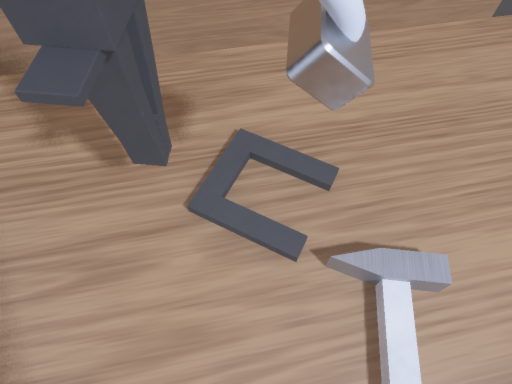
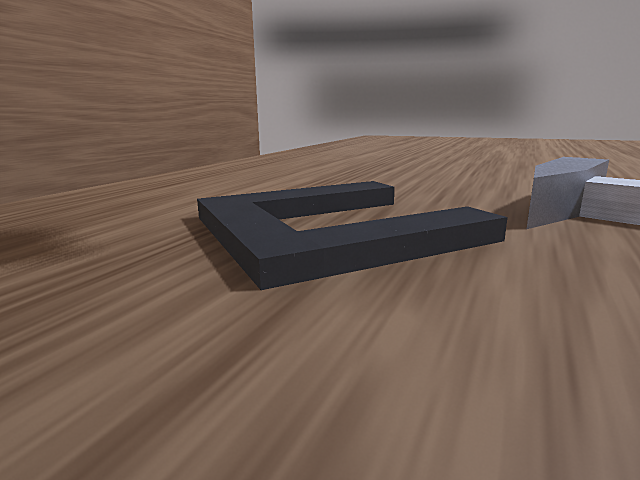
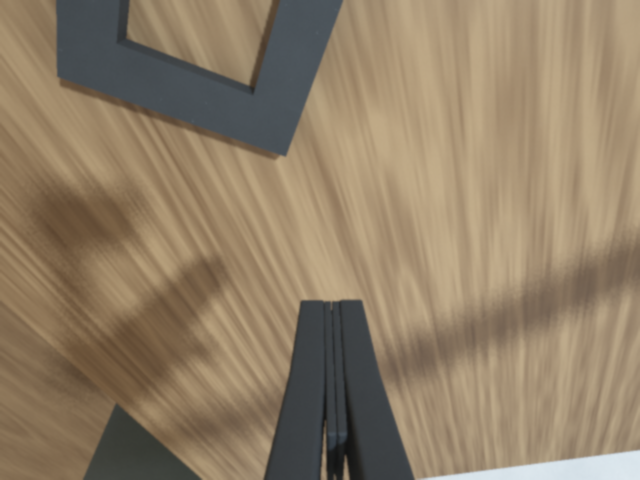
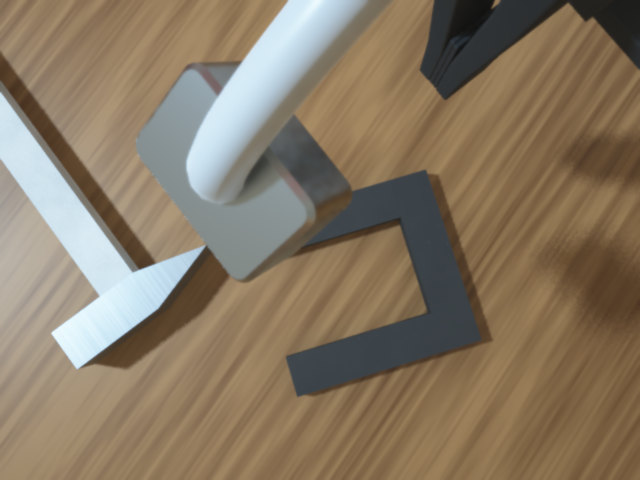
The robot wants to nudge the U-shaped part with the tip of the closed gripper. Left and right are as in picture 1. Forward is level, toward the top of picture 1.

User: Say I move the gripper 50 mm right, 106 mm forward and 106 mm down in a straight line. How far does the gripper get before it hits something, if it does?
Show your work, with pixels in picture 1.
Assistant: Path of the gripper's tip: [152, 154] to [235, 134]
Height above the table: 123 mm to 17 mm
Nothing is in the way.
Answer: All the way
